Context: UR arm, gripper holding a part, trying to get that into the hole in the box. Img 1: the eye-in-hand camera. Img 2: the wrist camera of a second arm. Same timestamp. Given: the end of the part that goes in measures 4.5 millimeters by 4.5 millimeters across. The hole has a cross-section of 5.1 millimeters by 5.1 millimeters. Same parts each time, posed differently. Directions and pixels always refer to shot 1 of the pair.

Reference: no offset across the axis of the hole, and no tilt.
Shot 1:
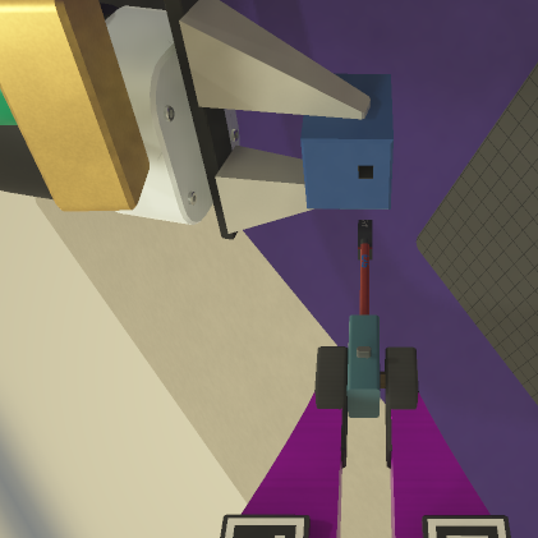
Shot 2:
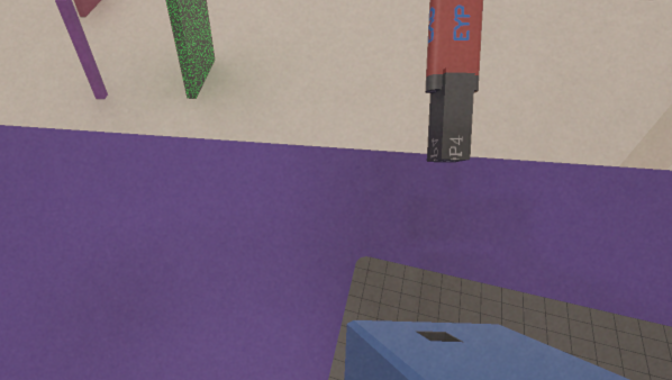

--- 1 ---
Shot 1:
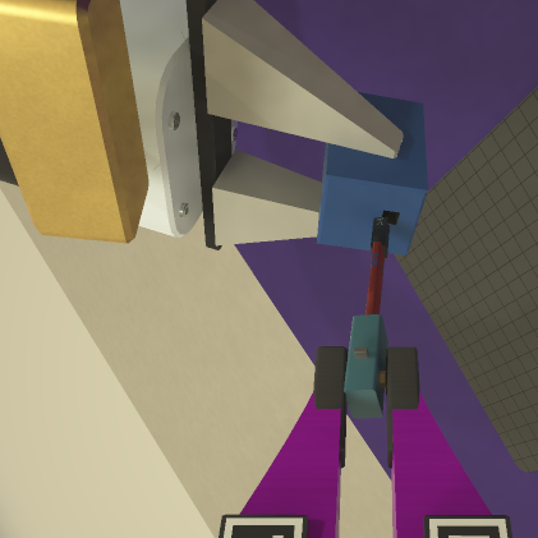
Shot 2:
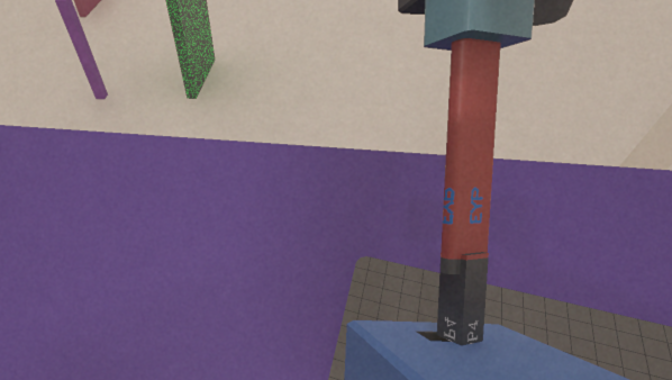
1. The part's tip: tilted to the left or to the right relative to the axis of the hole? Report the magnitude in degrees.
Right, 4°
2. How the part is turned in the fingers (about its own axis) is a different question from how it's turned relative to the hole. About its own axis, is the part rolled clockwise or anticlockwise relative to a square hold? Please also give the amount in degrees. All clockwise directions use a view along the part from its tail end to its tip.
Anticlockwise, 10°
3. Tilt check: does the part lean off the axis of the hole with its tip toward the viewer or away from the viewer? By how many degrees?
Away, 3°
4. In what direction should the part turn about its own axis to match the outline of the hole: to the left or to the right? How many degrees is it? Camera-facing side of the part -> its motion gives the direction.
Right, 20°
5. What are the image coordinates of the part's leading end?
[381, 222]
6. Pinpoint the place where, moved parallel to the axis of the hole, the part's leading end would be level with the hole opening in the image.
[381, 221]
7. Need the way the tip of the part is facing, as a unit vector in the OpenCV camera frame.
[0.08, -0.81, 0.59]

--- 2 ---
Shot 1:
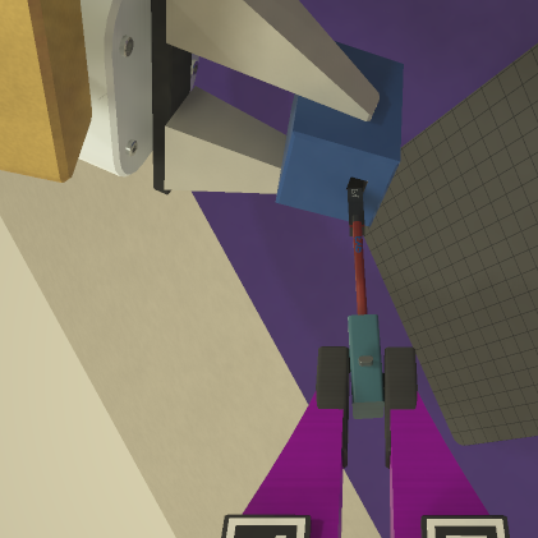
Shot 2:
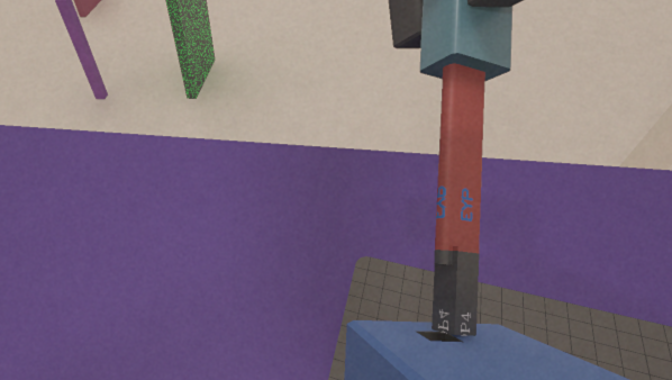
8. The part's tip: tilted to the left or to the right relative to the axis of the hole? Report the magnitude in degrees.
Left, 7°
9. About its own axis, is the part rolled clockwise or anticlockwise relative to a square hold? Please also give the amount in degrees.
0°
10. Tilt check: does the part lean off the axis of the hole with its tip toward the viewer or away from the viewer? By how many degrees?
Toward, 5°
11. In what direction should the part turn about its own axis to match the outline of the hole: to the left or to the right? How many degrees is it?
Right, 17°
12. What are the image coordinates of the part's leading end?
[354, 193]
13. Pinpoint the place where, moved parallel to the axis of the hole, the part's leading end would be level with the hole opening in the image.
[355, 191]
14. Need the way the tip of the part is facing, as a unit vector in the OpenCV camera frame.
[-0.06, -0.92, 0.39]

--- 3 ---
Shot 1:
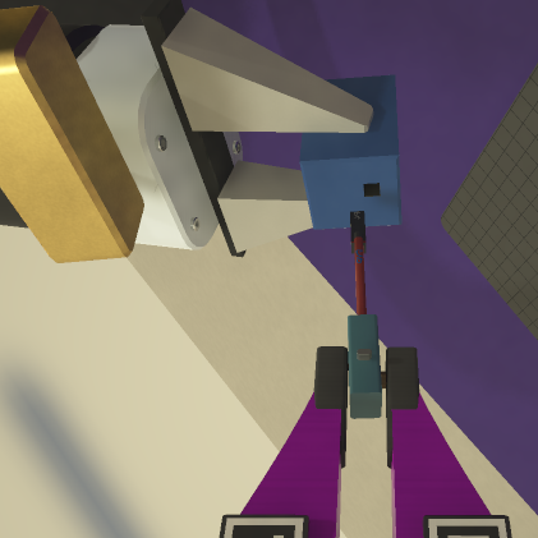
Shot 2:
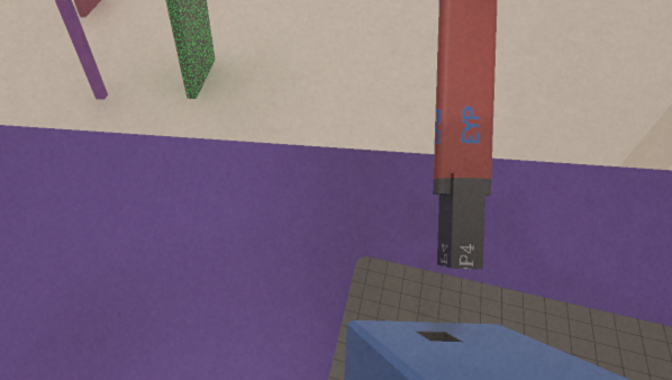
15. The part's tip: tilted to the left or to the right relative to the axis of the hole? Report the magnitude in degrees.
Left, 2°
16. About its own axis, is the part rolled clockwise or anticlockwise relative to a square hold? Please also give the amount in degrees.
0°
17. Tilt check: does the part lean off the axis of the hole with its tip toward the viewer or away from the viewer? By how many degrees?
0°
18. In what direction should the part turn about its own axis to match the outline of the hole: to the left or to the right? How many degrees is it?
Left, 5°
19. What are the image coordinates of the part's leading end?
[357, 216]
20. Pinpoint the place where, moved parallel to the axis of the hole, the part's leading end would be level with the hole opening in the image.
[357, 190]
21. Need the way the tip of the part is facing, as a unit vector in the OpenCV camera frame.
[-0.05, -0.83, 0.55]

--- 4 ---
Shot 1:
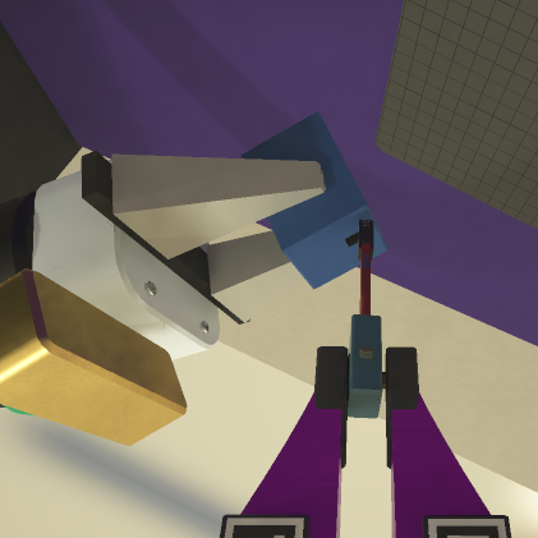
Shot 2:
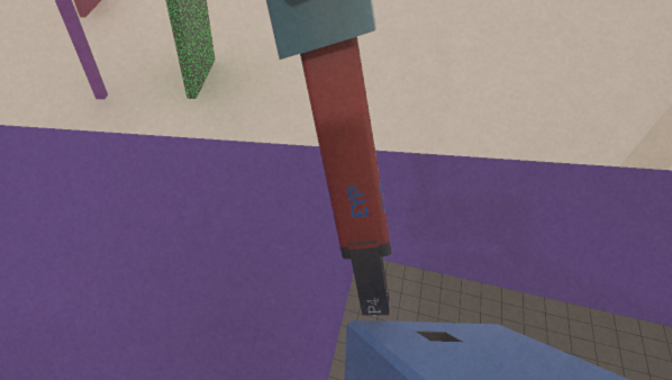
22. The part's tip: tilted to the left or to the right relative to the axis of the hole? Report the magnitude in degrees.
Right, 18°
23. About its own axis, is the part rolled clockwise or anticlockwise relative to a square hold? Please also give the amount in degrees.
Clockwise, 4°
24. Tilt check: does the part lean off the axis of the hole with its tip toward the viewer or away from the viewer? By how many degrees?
Away, 19°
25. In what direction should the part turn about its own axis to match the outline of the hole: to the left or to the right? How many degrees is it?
Left, 24°
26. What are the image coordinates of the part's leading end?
[365, 225]
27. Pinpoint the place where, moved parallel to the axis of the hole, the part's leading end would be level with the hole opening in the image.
[362, 218]
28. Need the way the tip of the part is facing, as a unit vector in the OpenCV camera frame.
[0.00, -0.80, 0.61]
